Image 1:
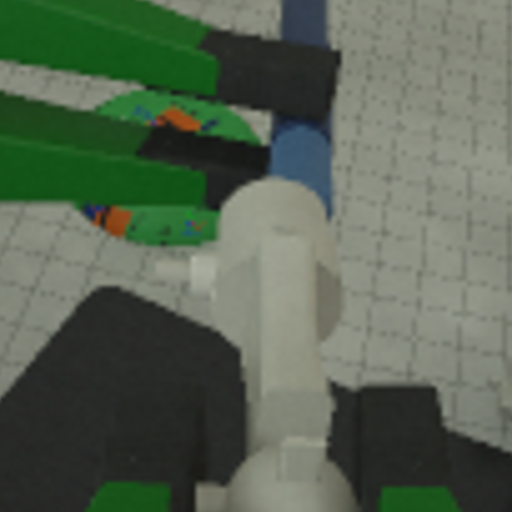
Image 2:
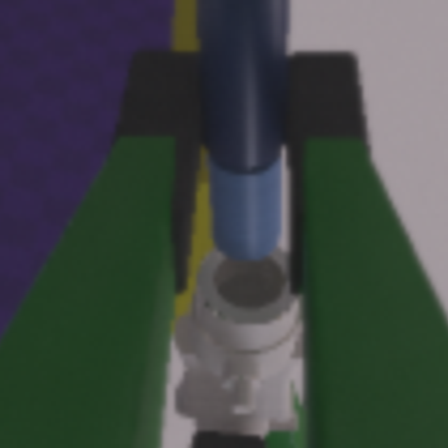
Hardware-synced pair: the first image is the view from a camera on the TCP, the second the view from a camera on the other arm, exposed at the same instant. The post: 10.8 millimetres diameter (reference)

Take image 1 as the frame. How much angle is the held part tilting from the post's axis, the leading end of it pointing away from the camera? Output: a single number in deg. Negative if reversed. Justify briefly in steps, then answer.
Leading end at [273, 224]
50 mm back along its center line: [285, 452]
If it were straight, that would be at [259, 428]
The difference has a component of 24.2 px farther from the camera
At about 6.45 px/mm, that's 24.2 / 6.45 = 3.8 mm
Its back end leans asin(3.8 / 50) = 4° that way, so its leading end points closer to the camera
Answer: -4

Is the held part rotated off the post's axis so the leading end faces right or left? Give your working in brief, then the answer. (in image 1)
Leading end at [273, 224]
50 mm back along its center line: [285, 452]
If it were straight, that would be at [259, 428]
The difference has a component of 26.8 px right
At about 8.57 px/mm, that's 26.8 / 8.57 = 3.1 mm
Its back end leans asin(3.1 / 50) = 4° that way, so its leading end points left
Answer: left

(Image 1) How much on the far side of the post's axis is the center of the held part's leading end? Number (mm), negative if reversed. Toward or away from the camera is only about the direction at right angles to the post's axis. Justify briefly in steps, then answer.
Image 1: leading end at [273, 224], post at [299, 214]
Image 2: leading end at [249, 279], post at [246, 240]
Let g be the gap along the axis, d the offset away from image 1's camera, and s the offset to the right in image 1
s ≈ -4.0 mm
In image 1 it looks 1.7 mm out along the axis: 0.47 g + 0.88 d + 0.02 s = 1.7
In image 2 it looks 6.6 mm out along the axis: 0.6 g - 0.09 d - 0.79 s = 6.6
Solving: g = 5.6 mm, d = -1.0 mm
Answer: -1.0
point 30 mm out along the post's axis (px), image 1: [297, 317]
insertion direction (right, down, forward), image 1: [0.01, -0.33, 0.94]
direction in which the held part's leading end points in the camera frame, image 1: [-0.05, -0.40, 0.91]
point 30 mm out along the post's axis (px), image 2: [248, 334]
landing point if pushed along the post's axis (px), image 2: [249, 260]
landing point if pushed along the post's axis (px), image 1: [274, 207]

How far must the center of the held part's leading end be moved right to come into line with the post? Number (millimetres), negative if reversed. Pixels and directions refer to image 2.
-0.4
